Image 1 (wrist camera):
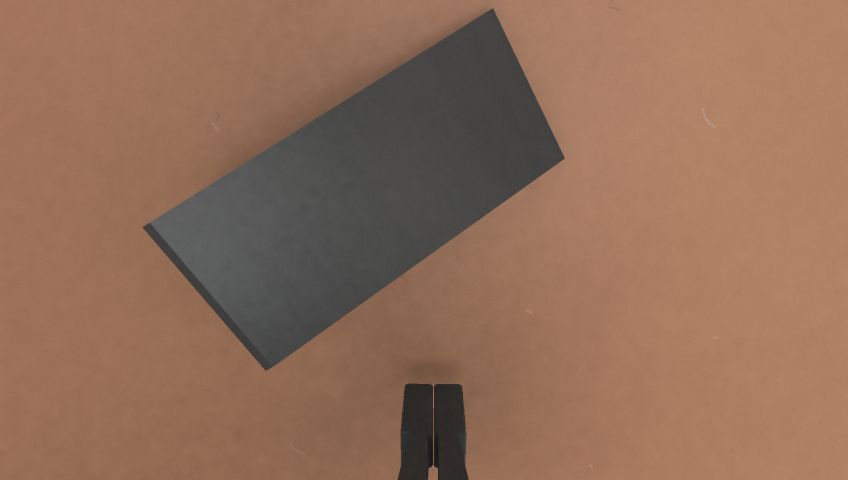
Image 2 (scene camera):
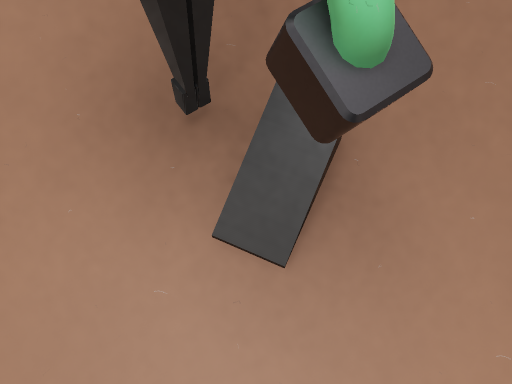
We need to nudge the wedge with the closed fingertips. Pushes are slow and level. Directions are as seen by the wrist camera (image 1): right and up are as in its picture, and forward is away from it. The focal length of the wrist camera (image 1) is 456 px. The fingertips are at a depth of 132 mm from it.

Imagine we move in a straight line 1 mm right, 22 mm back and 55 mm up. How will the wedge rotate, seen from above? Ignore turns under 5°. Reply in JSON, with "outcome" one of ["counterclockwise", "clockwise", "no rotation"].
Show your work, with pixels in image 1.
The push goes from (433, 400) to (438, 202).
In image 1, it goes mostly up.
The center of mass is at (343, 203).
The push's line passes right of the center of mass.
Pushing up, right of the center of mass, turns it counterclockwise.
Answer: {"outcome": "counterclockwise"}
